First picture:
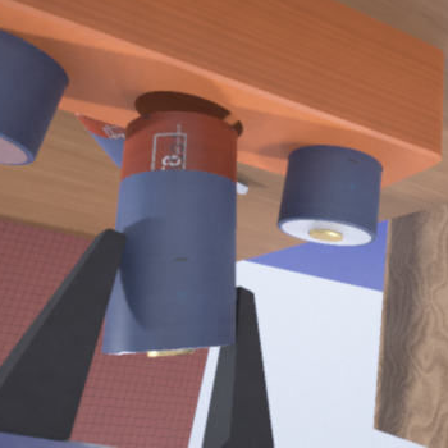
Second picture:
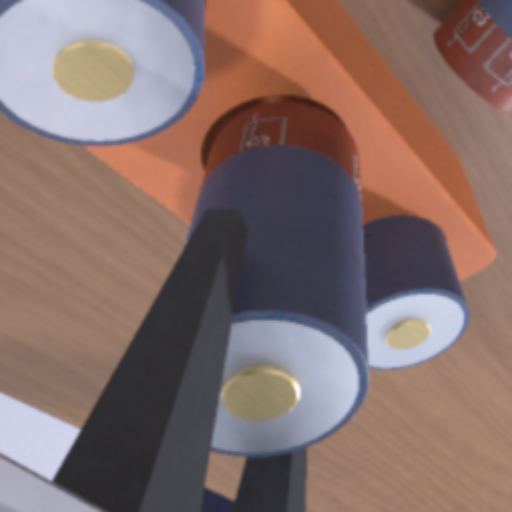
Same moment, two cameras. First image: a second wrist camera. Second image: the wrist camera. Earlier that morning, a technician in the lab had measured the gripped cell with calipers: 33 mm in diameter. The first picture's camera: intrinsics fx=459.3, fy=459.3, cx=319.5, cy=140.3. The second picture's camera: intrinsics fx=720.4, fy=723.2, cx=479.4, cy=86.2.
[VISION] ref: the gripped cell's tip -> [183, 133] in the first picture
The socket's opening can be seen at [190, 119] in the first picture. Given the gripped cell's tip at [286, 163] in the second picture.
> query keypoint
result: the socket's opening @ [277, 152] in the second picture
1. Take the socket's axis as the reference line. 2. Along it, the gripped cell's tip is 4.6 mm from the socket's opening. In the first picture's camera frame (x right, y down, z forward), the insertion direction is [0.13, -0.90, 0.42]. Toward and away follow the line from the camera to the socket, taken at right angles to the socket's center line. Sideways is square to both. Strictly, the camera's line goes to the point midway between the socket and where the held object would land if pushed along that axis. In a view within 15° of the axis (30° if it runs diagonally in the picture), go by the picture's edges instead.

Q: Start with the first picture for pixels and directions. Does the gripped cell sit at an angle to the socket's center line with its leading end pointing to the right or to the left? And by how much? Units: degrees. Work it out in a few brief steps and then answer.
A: Leading end at [183, 133]
50 mm back along its center line: [173, 304]
If it were straight, that would be at [134, 302]
The difference has a component of 38.5 px to the right
At about 3.89 px/mm, that's 38.5 / 3.89 = 9.9 mm
Its back end leans asin(9.9 / 50) = 11° that way, so its leading end points to the left
Answer: left, 11 deg
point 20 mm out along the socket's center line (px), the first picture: [172, 179]
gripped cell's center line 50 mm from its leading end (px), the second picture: [267, 334]
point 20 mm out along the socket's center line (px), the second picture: [285, 215]
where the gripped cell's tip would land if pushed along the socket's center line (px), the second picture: [284, 150]
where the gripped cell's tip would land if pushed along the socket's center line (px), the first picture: [187, 120]
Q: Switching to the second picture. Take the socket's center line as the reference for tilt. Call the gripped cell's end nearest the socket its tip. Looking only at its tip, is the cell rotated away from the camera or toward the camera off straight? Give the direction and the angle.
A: Away from the camera, 9°
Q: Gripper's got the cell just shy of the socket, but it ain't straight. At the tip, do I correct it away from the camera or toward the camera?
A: Toward
